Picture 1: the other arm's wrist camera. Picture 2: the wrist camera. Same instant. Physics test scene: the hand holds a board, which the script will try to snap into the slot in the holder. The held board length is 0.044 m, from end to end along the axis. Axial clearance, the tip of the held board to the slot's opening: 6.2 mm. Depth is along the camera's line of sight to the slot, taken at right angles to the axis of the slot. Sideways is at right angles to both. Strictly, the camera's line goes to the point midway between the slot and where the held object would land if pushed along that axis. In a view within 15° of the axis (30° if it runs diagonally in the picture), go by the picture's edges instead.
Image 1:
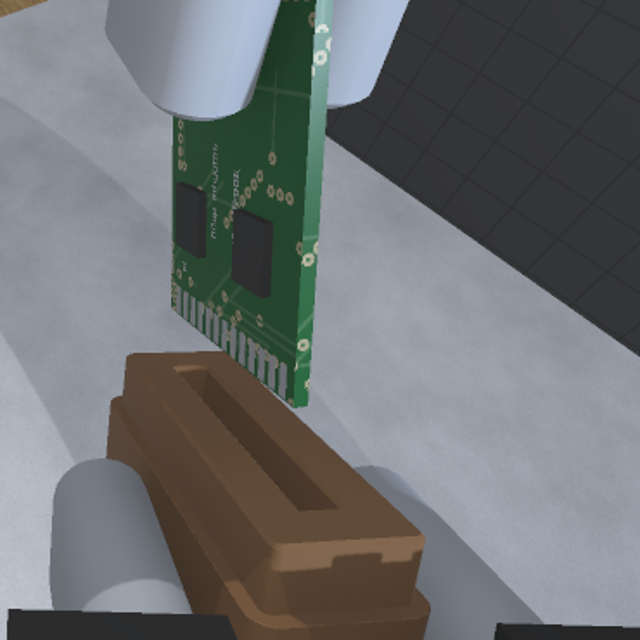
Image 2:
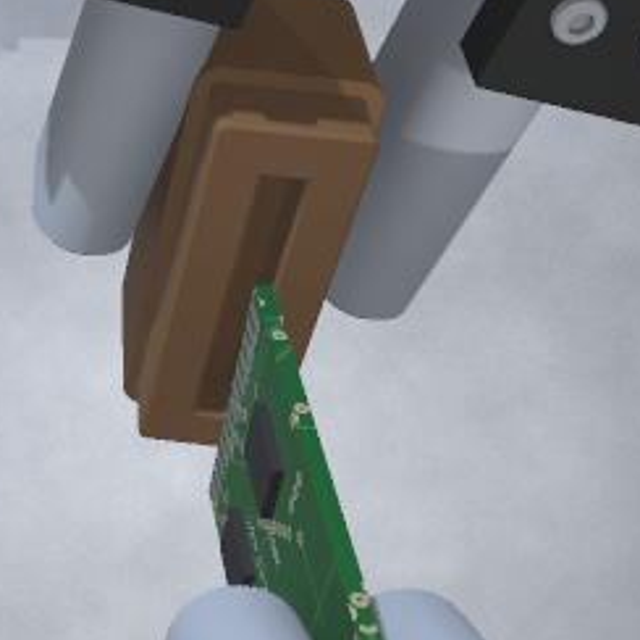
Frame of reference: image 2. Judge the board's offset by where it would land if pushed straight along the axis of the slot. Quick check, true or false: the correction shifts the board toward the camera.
True

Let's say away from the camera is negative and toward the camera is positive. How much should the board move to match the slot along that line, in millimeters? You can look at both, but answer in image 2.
+6 mm

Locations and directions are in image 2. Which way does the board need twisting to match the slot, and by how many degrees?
Clockwise, 4°

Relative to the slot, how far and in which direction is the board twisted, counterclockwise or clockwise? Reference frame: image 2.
It's twisted 4° counterclockwise.

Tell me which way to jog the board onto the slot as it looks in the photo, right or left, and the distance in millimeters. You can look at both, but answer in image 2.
Right, 2 millimeters

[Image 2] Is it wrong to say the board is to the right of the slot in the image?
Yes

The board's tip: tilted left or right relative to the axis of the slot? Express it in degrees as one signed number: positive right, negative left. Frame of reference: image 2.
-5

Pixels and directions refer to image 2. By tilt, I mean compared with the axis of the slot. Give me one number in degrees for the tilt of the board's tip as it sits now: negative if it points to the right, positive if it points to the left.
+5°
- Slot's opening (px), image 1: (246, 425)
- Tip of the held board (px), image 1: (230, 351)
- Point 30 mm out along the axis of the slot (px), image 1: (283, 153)
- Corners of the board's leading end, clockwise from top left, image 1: (171, 310), (182, 308), (307, 407), (292, 409)
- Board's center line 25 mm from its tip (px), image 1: (236, 133)
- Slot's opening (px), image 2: (246, 306)
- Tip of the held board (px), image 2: (237, 394)
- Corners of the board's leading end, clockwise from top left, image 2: (253, 283), (271, 283), (223, 489), (208, 488)
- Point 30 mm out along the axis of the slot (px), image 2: (280, 555)
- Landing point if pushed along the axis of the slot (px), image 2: (232, 350)
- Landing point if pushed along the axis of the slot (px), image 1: (223, 400)

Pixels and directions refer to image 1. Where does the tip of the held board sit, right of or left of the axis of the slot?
Left
